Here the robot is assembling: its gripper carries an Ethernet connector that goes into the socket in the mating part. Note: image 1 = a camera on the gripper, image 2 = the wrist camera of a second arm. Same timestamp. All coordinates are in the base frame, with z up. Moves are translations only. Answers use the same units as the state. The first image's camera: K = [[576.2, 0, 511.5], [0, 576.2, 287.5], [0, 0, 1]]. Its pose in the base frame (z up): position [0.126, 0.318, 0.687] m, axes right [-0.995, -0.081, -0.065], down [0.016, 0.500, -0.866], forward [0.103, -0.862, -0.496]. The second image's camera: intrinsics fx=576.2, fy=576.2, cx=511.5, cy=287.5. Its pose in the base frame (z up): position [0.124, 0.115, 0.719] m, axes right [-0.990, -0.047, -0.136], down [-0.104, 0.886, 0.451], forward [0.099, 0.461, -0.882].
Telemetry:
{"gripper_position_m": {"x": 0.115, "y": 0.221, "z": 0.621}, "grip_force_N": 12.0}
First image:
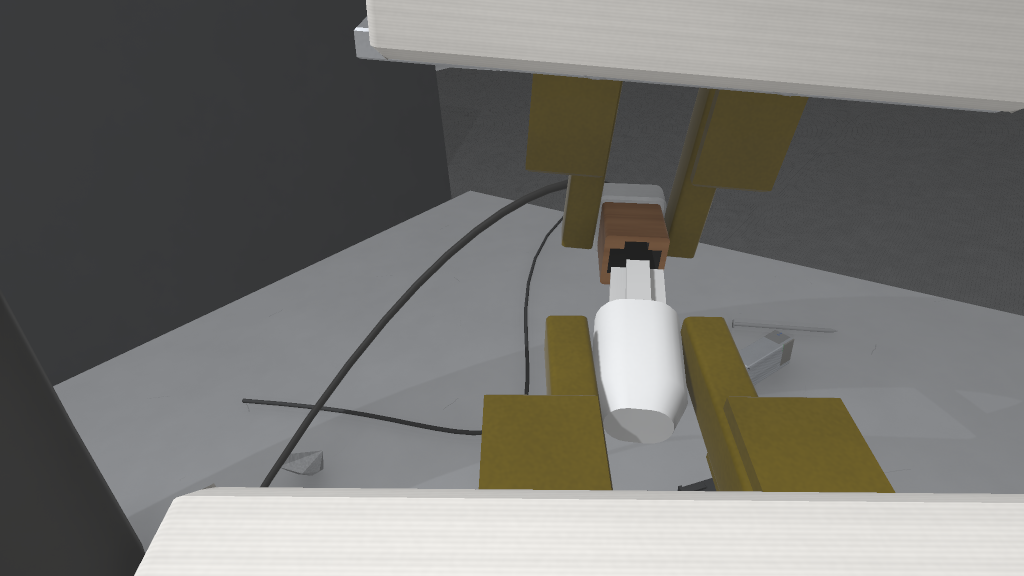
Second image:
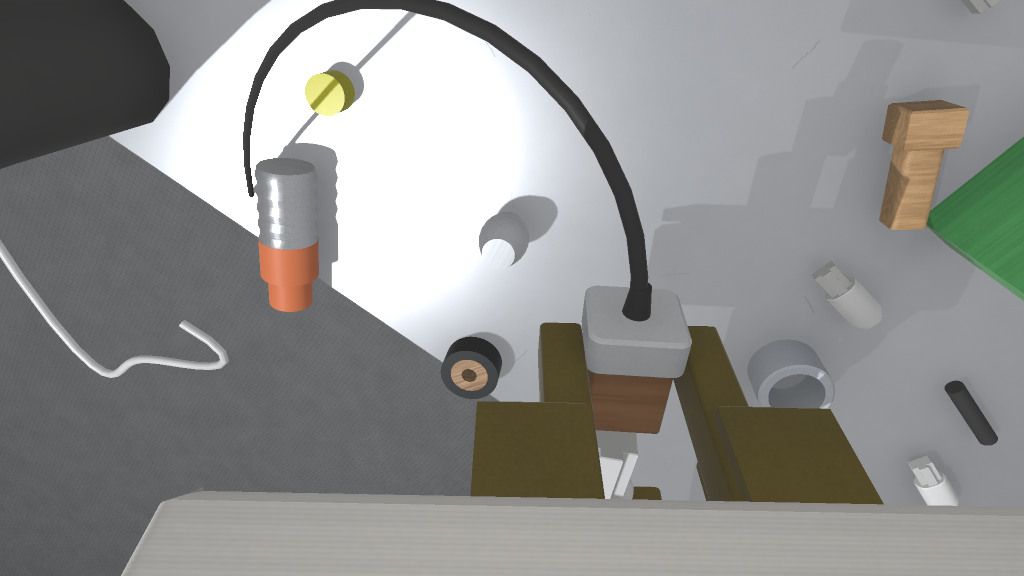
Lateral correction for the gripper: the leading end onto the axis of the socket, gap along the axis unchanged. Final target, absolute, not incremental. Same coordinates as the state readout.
{"x": 0.115, "y": 0.221, "z": 0.620}

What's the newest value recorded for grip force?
12.0 N

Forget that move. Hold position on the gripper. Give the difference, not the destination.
{"x": 0.000, "y": 0.000, "z": 0.000}
